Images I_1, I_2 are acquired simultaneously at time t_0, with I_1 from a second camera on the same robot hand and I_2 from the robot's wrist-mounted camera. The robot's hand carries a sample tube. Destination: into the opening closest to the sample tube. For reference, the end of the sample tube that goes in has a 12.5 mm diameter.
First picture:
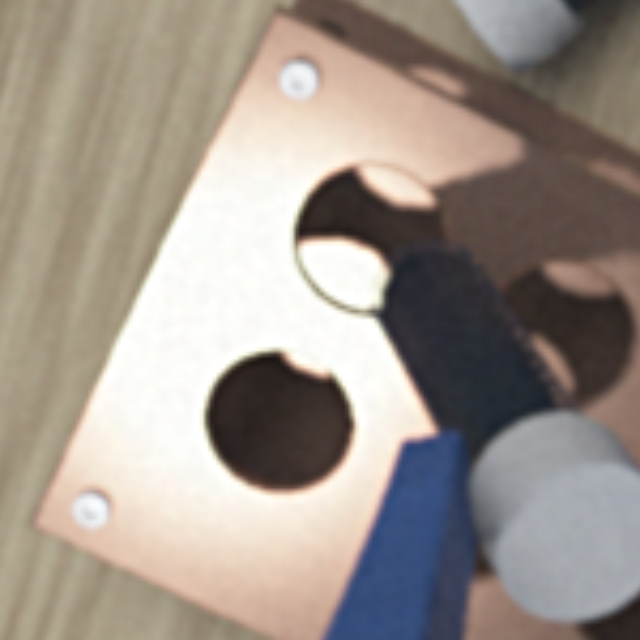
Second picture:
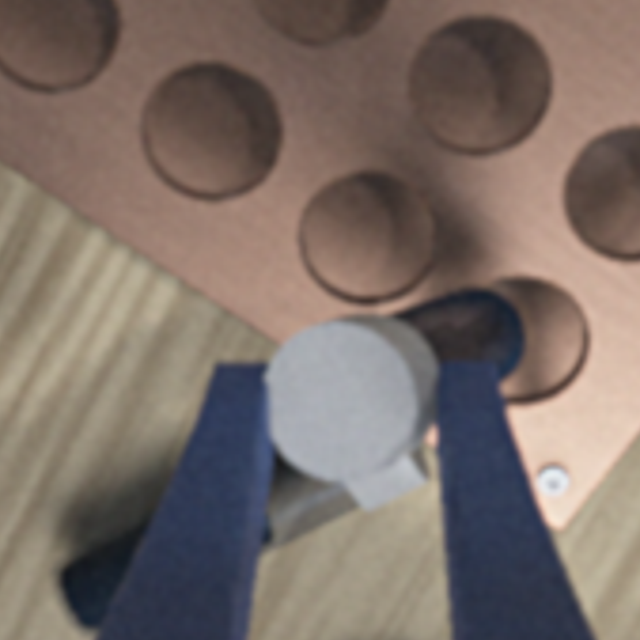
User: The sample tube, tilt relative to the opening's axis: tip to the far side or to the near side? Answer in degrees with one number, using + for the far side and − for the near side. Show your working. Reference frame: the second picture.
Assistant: Tip at [476, 337]
50 mm back along its center line: [349, 397]
If it were straight, that would be at [502, 502]
The difference has a component of 120.2 px to the near side
At about 9.88 px/mm, that's 120.2 / 9.88 = 12.2 mm
Its back end leans asin(12.2 / 50) = 14° that way, so its tip points to the far side
=> 14
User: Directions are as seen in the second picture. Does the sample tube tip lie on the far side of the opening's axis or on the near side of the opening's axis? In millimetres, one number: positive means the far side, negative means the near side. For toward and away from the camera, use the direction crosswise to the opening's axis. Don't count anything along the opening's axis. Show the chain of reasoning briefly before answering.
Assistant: The second picture: tip at [476, 337], opening at [520, 341]
The first picture: tip at [424, 290], opening at [370, 241]
Let g be the gap along the axis, d the offset away from the second picture's camera, and s the offset to the right in the second picture
s ≈ -5.2 mm
In the second picture it looks -1.7 mm out along the axis: 0.32 g + 0.95 d + 0.03 s = -1.7
In the first picture it looks 2.6 mm out along the axis: 0.26 g - 0.72 d + 0.64 s = 2.6
Solving: g = 9.5 mm, d = -4.8 mm
=> -4.8
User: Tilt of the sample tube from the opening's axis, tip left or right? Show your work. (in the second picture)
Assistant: Tip at [476, 337]
50 mm back along its center line: [349, 397]
If it were straight, that would be at [502, 502]
The difference has a component of 130.2 px left
At about 10.57 px/mm, that's 130.2 / 10.57 = 12.3 mm
Its back end leans asin(12.3 / 50) = 14° that way, so its tip points right
=> right
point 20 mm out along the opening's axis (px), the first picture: [351, 291]
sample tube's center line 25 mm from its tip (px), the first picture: [490, 395]
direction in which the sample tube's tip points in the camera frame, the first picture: [-0.31, -0.43, 0.85]
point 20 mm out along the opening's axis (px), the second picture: [533, 396]
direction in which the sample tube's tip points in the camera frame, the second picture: [0.29, -0.11, 0.95]
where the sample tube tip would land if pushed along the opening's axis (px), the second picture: [472, 313]
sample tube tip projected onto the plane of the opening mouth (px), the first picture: [430, 267]
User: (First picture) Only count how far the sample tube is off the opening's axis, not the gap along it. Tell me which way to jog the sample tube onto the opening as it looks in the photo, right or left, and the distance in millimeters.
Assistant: Left, 7.0 millimeters
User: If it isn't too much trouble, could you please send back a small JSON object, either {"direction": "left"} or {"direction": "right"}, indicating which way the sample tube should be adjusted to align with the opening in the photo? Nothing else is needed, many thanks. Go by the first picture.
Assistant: {"direction": "left"}
